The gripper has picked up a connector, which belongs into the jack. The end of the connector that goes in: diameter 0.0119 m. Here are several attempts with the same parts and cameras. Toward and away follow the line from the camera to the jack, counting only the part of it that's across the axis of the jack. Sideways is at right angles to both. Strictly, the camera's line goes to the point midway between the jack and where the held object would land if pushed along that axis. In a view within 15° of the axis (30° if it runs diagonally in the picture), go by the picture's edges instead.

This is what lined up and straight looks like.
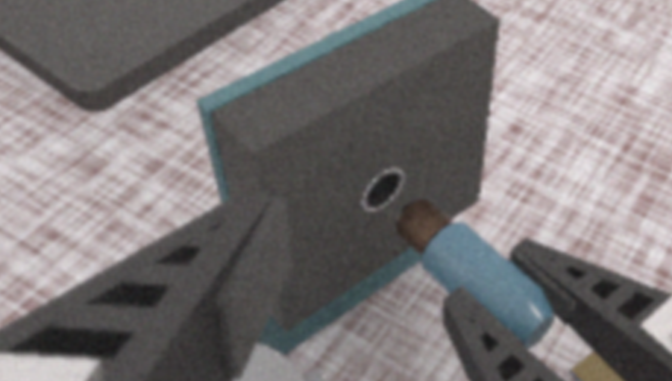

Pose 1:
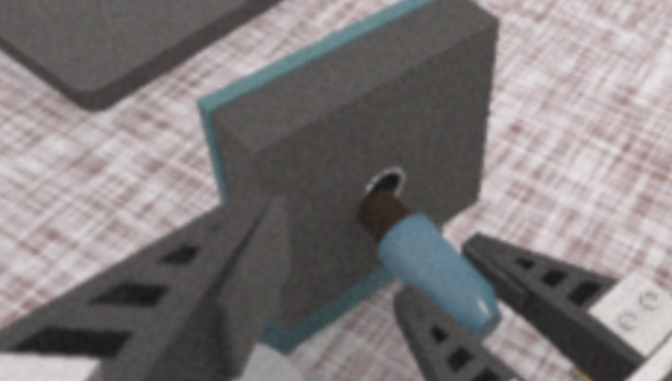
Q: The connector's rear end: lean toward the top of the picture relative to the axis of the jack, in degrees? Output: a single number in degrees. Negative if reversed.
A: -4
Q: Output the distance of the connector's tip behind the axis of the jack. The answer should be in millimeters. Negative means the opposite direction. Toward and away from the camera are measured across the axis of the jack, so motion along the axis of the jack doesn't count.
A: -1
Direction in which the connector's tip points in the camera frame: [-0.64, -0.63, 0.44]

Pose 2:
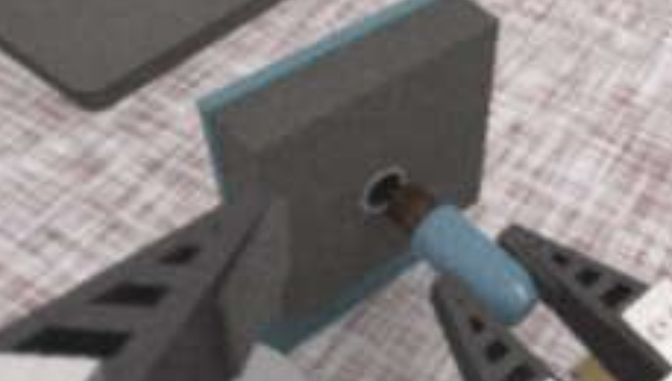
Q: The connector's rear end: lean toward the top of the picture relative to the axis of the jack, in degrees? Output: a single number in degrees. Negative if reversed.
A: 0
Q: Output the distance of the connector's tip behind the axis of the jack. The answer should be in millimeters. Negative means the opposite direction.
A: +3
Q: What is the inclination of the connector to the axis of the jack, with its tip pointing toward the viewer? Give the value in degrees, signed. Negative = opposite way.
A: +3
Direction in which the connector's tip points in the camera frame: [-0.70, -0.60, 0.40]

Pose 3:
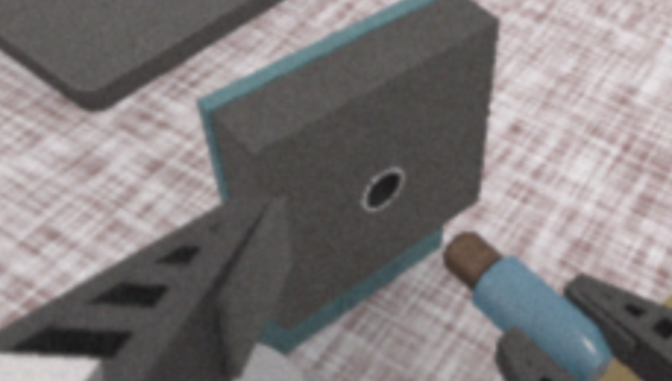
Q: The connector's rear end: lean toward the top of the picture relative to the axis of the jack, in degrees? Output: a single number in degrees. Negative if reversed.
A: 0
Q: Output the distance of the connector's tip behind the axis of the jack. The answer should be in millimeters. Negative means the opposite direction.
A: -2
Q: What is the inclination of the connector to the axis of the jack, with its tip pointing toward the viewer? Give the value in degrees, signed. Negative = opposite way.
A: 0
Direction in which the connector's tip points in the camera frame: [-0.69, -0.58, 0.44]

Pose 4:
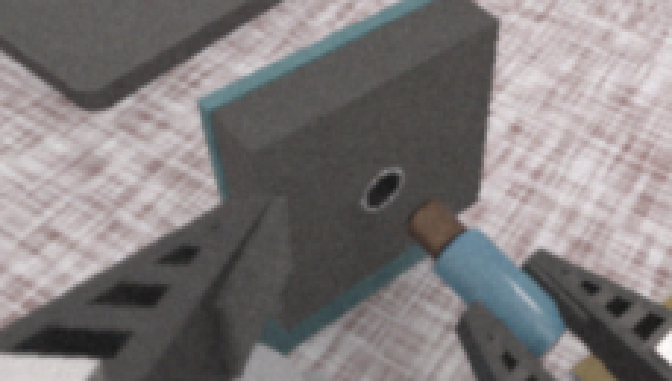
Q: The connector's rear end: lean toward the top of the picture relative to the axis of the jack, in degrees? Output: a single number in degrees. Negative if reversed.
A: -3
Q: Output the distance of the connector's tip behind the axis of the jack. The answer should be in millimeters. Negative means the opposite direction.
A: -4
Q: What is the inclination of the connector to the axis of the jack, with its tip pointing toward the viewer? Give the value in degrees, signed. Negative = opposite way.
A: +10
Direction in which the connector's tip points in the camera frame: [-0.69, -0.67, 0.28]

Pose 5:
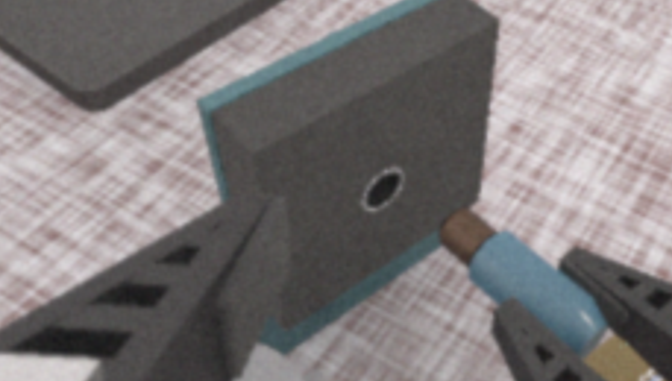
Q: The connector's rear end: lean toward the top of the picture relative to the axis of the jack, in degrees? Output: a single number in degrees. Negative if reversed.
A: +2
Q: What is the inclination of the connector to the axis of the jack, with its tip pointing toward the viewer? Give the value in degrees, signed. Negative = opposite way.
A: +1
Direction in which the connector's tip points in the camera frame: [-0.71, -0.56, 0.43]

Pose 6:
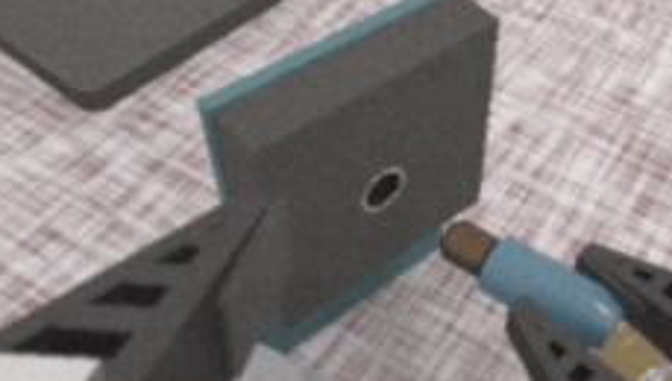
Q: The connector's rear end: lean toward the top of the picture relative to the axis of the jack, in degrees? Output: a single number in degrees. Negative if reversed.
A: +11
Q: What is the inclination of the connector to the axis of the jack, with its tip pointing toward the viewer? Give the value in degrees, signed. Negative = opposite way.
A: +6
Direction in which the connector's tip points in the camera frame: [-0.83, -0.46, 0.32]

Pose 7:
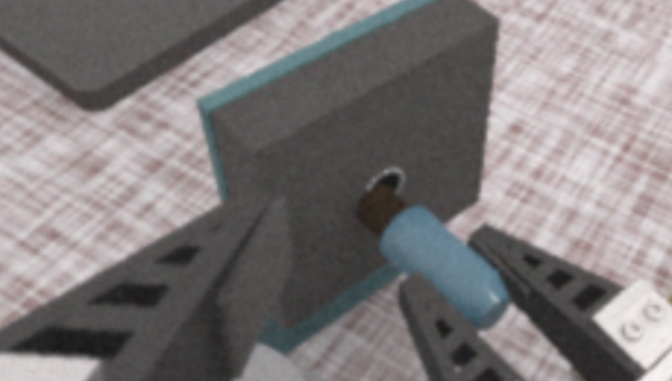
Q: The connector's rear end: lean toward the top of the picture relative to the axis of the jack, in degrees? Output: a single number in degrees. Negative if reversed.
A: 0
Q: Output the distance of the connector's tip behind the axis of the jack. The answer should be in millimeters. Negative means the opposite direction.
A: -2
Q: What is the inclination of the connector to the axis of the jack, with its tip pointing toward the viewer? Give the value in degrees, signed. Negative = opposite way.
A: 0
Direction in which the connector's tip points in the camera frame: [-0.69, -0.57, 0.44]
